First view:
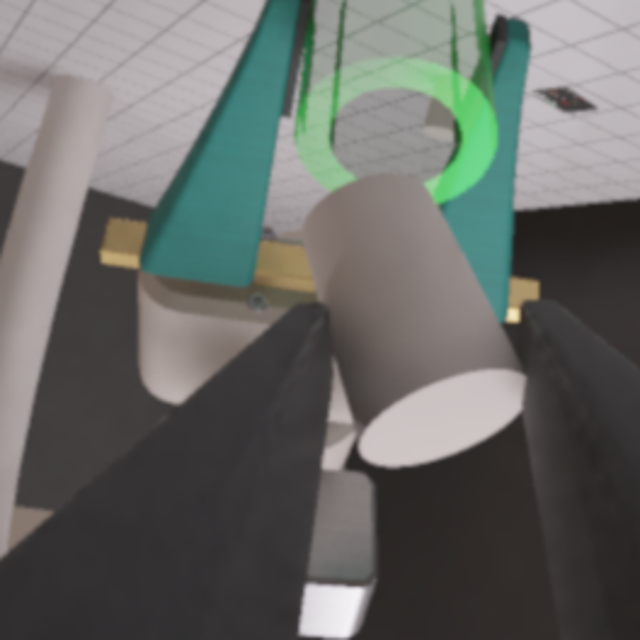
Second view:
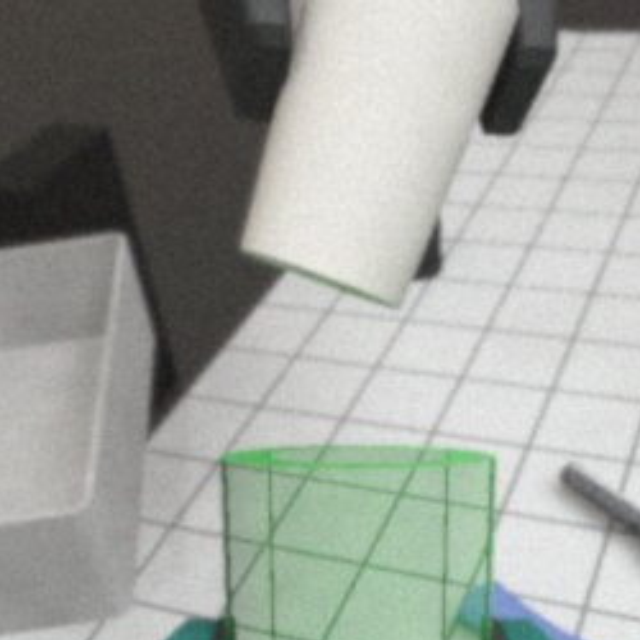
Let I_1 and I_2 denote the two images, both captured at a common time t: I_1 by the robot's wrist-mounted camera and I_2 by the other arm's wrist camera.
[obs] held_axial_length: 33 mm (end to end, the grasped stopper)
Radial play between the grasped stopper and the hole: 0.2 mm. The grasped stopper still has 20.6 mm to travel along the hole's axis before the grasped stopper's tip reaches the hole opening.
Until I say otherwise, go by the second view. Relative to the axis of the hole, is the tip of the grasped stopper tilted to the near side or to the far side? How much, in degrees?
2° to the far side

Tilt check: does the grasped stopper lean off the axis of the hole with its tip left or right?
left

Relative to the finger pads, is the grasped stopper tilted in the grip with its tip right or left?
left

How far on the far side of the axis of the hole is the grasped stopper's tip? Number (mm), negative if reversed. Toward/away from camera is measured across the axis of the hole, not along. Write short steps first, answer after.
The second view: tip at [321, 279], hole at [358, 455]
The first view: tip at [368, 220], hole at [395, 140]
Let g be the gap along the axis, d the offset away from the second view's camera, and s the offset to the right in the second view
s ≈ -4.4 mm
In the second view it looks 20.6 mm out along the axis: 1.0 g + 0.08 d = 20.6
In the first view it looks 11.8 mm out along the axis: 0.67 g - 0.73 d + 0.14 s = 11.8
Solving: g = 20.5 mm, d = 1.8 mm
=> 1.8
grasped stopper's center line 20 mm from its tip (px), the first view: [412, 332]
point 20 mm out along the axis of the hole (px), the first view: [394, 230]
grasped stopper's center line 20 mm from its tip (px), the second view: [378, 104]
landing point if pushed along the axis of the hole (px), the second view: [322, 454]
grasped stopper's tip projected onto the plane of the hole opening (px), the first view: [371, 127]

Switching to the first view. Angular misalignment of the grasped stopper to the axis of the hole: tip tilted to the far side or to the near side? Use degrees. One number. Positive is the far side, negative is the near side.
-5

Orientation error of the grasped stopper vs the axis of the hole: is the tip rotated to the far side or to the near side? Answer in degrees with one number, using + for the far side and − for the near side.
-5
